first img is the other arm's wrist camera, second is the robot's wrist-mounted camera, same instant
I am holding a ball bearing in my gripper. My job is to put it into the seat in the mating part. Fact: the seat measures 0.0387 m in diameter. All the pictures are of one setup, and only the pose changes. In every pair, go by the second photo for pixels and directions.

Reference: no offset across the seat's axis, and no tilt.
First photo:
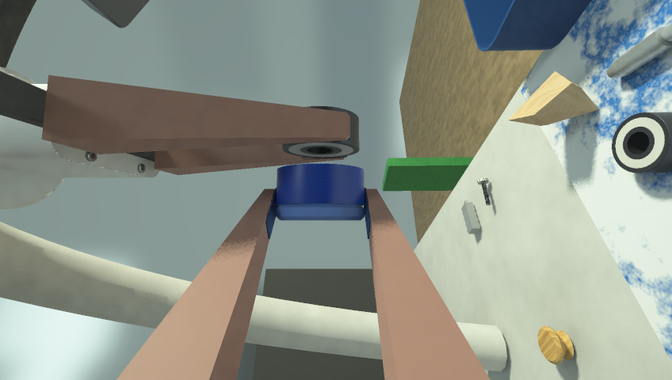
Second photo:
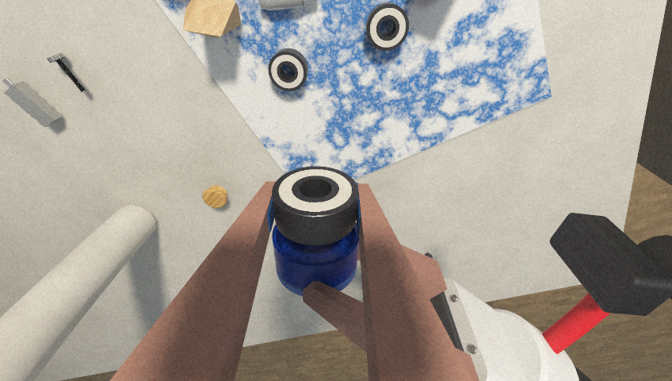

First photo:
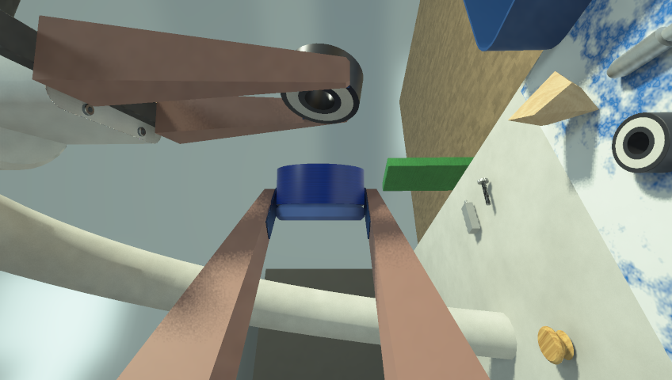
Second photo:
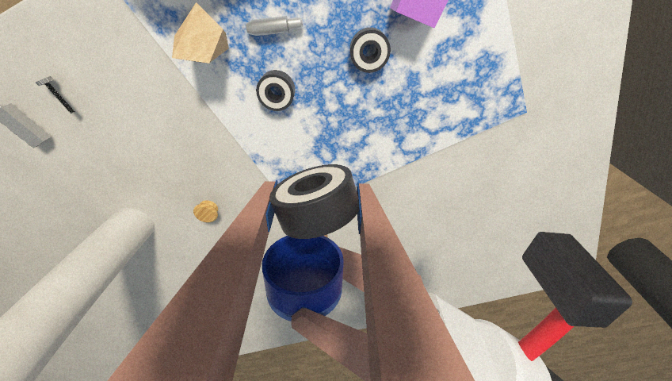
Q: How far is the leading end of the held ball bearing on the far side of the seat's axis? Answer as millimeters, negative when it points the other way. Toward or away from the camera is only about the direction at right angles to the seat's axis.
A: -0.9

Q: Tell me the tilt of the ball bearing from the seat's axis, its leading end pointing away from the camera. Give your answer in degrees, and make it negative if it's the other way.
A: -10.2

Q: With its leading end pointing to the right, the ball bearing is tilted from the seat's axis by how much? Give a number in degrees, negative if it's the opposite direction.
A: 16.3

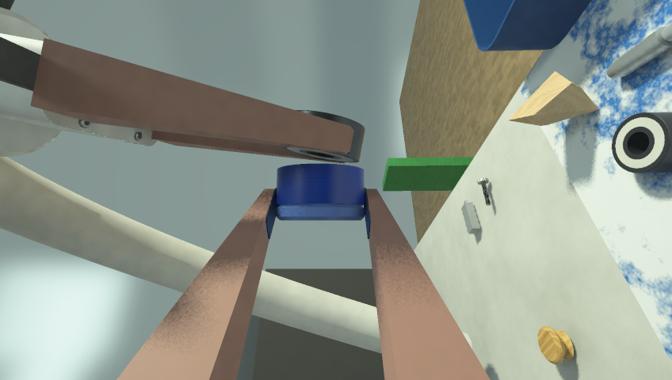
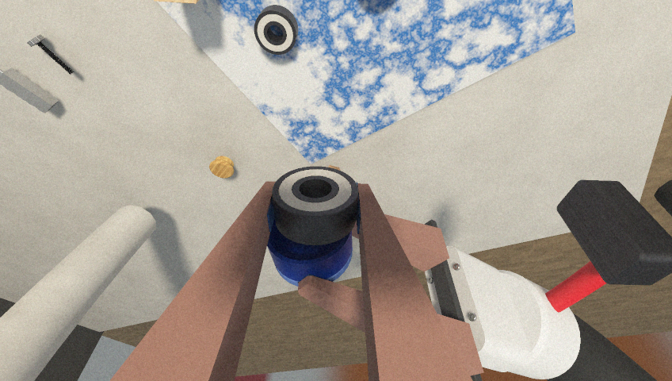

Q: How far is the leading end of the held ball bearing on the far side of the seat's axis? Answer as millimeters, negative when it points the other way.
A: -1.1

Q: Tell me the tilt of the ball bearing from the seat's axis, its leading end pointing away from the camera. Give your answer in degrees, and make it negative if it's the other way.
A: -9.2

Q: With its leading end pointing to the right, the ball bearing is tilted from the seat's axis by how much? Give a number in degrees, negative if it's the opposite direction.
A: -7.2
